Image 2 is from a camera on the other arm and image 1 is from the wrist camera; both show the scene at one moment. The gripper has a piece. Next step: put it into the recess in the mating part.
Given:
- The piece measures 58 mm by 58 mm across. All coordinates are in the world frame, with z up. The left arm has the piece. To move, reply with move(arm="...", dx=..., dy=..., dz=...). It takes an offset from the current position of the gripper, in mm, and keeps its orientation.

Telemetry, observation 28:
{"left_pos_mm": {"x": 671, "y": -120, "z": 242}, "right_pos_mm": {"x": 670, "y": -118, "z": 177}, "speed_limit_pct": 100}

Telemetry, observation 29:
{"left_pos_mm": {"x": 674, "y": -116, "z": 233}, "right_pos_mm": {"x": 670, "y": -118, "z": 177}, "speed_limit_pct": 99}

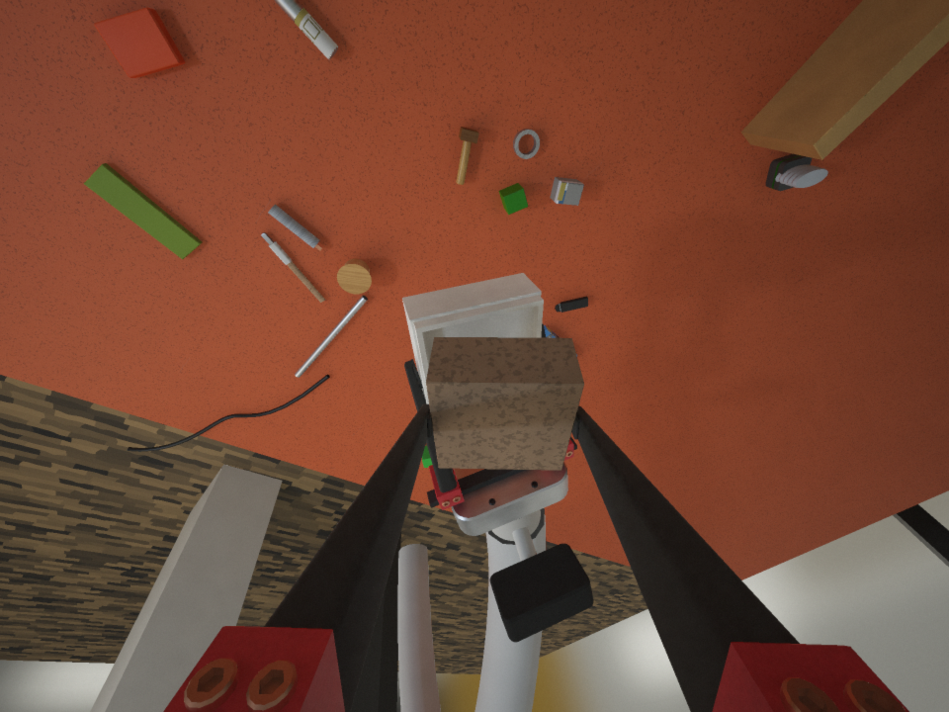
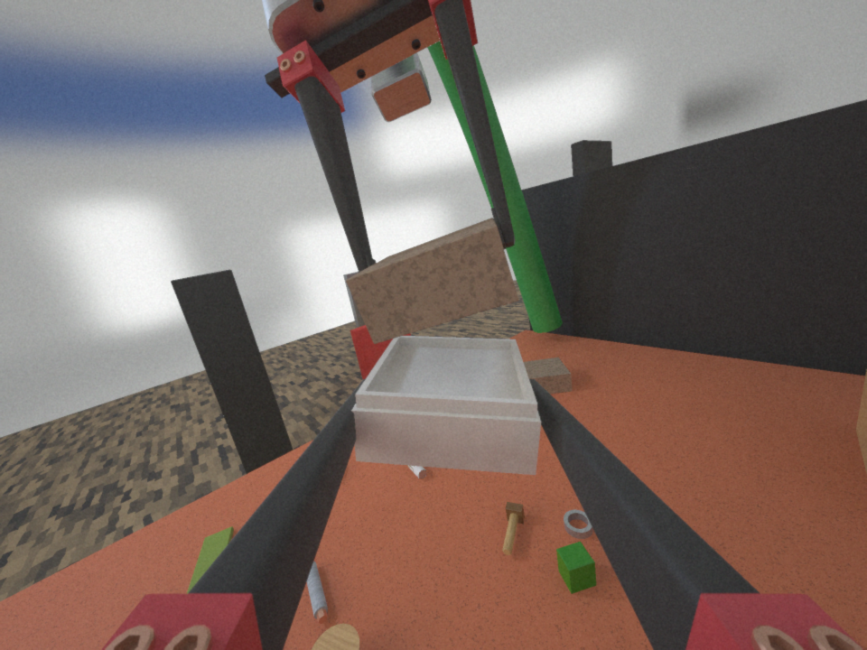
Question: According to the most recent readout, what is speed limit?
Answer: 99%
